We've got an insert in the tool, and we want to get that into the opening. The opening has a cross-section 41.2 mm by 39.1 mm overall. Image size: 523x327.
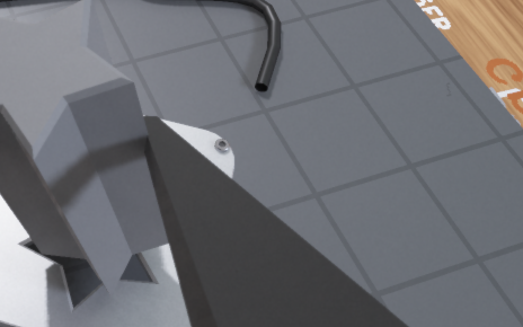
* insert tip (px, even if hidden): (108, 228)
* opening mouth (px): (93, 242)
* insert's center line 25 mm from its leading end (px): (92, 193)
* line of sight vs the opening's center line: 26.8°
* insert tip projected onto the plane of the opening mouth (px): (106, 240)

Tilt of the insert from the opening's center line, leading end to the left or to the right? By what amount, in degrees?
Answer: right, 12.6°

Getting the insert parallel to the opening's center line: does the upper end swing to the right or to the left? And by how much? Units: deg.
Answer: right, 12.6°

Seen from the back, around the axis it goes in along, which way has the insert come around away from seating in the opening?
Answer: Counterclockwise

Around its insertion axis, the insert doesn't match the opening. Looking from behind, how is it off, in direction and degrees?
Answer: Counter-clockwise by 17.1°

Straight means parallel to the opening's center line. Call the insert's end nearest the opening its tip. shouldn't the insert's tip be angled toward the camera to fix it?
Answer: yes

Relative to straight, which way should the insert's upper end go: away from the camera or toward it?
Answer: Its upper end should go away from the camera.

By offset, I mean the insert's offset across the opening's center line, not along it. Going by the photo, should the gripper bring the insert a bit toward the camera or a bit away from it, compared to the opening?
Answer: A bit toward the camera, 1 mm.

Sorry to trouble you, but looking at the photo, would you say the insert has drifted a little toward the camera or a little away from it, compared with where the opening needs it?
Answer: away
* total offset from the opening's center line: 4 mm
